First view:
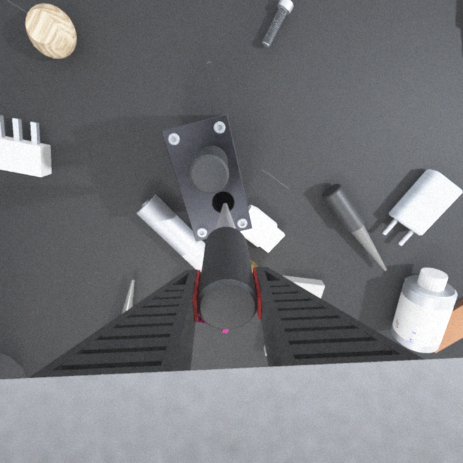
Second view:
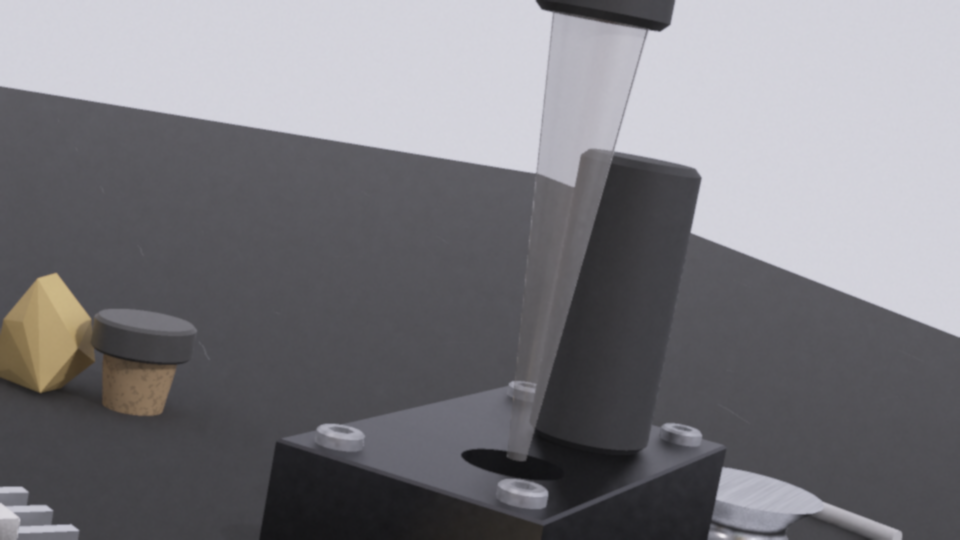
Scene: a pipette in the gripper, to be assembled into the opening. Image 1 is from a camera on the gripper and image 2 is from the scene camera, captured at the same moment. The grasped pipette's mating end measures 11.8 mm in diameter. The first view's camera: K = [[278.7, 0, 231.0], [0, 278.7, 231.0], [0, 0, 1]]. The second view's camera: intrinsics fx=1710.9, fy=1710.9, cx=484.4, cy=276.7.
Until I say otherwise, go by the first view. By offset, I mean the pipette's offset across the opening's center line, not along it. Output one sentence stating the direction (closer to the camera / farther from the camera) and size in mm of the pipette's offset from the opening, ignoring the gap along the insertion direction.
The pipette is 1.1 mm farther from the camera.
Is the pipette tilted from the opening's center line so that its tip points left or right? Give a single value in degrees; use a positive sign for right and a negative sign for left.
0
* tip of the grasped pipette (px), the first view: x=225, y=204
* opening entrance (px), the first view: x=223, y=202
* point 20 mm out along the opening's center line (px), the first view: x=223, y=213
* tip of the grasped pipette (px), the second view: x=516, y=458
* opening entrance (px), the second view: x=513, y=464
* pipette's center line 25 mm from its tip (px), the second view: x=554, y=261
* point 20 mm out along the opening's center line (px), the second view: x=542, y=309
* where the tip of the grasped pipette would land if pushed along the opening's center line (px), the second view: x=514, y=467
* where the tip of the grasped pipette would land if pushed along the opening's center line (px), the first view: x=225, y=204
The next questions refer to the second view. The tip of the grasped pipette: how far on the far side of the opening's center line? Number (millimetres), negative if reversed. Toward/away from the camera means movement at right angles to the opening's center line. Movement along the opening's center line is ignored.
-1.5
